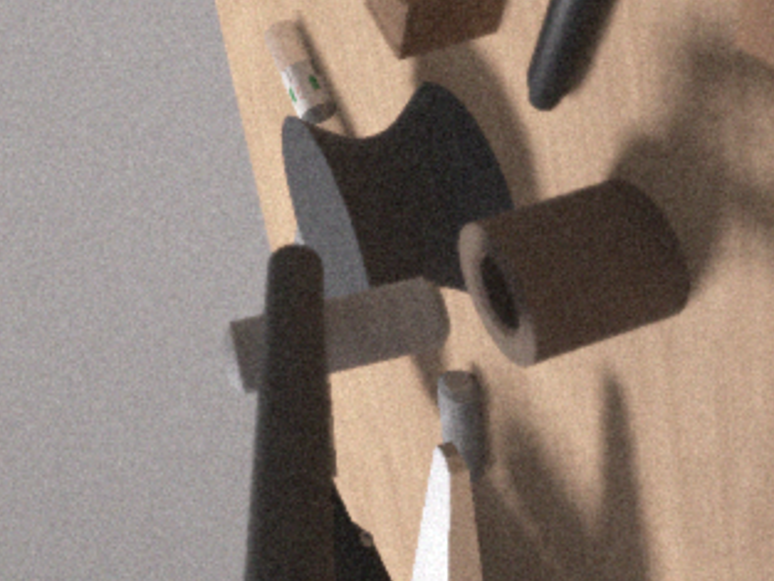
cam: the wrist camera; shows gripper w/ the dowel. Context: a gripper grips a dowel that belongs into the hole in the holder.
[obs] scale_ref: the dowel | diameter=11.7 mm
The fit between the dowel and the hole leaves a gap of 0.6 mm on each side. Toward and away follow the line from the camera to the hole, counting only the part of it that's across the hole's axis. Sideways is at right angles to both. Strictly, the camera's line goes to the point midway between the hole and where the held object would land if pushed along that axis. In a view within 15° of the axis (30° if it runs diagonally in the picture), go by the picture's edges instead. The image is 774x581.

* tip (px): (442, 309)
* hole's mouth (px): (494, 294)
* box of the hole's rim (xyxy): [475, 256, 515, 332]
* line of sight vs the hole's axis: 70 degrees
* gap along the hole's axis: 9.5 mm
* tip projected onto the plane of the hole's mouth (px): (493, 292)
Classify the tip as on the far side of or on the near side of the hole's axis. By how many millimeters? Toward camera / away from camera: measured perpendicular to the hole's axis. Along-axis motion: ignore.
0.4 mm to the far side
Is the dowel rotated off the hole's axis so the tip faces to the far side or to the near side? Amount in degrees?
6 degrees to the near side
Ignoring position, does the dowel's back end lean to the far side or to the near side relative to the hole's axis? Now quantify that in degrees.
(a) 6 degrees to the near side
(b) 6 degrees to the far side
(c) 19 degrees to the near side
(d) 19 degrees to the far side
b
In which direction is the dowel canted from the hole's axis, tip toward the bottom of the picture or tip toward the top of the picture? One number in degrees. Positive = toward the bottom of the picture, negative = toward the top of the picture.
+5
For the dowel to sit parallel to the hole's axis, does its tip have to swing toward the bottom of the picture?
no
